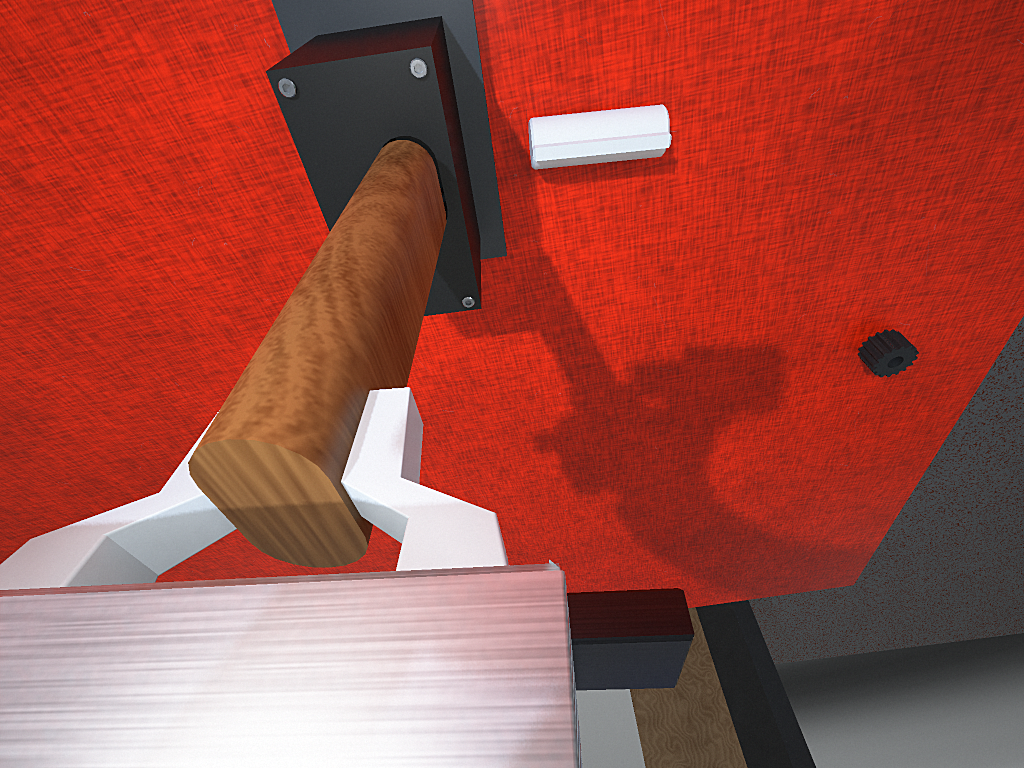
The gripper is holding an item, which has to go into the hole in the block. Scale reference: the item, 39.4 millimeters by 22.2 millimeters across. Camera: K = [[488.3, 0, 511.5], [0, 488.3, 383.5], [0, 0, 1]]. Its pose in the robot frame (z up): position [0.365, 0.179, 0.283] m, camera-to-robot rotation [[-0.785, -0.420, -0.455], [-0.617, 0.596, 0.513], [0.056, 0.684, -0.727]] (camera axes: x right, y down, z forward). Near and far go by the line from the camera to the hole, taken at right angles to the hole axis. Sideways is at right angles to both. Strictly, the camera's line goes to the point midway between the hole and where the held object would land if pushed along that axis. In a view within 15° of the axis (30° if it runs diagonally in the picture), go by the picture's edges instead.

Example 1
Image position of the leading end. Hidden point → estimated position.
(412, 195)
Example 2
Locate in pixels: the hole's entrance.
(414, 189)
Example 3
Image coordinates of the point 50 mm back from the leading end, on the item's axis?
(386, 260)
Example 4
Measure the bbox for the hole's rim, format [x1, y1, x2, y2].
[378, 136, 447, 236]
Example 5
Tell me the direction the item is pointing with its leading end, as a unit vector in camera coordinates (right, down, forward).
[0.01, -0.68, 0.73]
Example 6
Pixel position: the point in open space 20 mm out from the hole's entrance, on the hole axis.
(409, 211)
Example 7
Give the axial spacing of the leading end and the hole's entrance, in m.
0.0107 m
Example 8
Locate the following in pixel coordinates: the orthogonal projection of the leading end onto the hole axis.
(411, 200)
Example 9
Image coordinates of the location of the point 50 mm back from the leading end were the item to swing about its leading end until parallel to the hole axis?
(397, 261)
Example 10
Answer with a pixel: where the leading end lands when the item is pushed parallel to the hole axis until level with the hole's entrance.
(414, 184)
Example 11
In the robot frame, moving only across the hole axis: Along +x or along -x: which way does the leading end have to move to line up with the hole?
-x
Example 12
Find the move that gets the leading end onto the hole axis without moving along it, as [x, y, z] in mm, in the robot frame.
[-0.9, 2.1, 0.0]
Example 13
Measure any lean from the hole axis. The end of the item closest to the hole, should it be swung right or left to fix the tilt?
It should be swung left.
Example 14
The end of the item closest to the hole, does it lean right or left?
It leans right.
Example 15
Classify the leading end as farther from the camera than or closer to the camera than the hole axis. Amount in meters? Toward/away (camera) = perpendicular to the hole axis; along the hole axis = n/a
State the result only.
closer, 0.0023 m
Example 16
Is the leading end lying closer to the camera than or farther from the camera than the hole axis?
closer
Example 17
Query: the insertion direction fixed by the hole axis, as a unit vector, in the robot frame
[0.00, 0.00, -1.00]
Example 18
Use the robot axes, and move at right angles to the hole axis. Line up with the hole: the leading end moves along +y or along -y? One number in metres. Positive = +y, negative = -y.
0.0021
